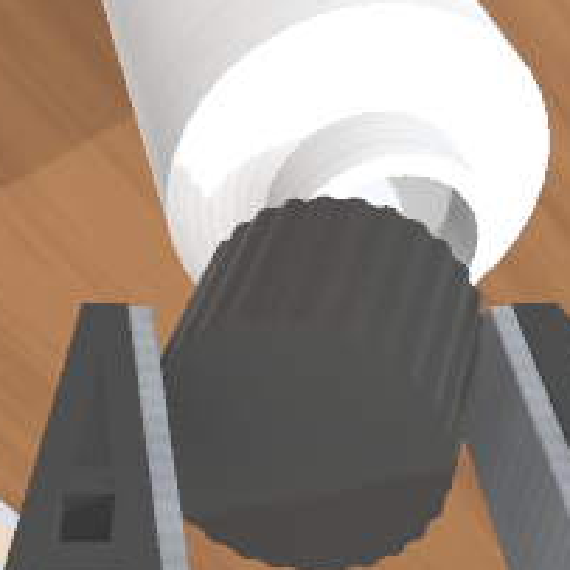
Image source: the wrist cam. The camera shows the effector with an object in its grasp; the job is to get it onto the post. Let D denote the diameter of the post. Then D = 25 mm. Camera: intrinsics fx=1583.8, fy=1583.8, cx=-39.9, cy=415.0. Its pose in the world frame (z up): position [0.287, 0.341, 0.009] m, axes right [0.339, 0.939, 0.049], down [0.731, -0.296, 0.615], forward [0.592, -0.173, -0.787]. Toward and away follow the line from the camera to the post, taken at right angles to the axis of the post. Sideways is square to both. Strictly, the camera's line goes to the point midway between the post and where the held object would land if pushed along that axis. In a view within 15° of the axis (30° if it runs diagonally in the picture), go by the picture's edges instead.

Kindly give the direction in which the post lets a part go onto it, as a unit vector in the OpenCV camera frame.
[-0.05, -0.61, 0.79]

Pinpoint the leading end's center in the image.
(337, 321)

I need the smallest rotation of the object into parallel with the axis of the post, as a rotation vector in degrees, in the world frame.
[-23, 8, 0]

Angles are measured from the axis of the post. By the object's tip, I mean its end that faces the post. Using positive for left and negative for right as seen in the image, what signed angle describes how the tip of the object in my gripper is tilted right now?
-21°

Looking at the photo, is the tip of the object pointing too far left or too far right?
It's pointing too far right.

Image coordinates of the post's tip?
(390, 251)

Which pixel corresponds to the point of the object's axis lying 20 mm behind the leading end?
(297, 429)

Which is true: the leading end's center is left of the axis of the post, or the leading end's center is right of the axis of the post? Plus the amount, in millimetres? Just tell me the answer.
Left, 8 mm

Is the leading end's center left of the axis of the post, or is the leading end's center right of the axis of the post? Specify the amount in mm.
Left, 8 mm

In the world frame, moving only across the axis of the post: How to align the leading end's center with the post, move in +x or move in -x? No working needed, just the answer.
+x

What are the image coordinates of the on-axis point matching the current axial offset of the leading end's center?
(432, 337)

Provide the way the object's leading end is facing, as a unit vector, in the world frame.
[0.14, 0.39, -0.91]

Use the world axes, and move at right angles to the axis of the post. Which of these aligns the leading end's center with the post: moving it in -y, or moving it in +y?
+y

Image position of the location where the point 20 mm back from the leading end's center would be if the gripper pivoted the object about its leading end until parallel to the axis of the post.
(386, 438)

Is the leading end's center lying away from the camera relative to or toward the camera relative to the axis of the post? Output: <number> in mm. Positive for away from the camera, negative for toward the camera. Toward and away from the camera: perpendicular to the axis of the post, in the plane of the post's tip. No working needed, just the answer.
-7

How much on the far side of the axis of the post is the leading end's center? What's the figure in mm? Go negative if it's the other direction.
-7

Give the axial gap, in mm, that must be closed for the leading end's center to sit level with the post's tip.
17 mm

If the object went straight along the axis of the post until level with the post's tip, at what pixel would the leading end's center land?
(302, 236)
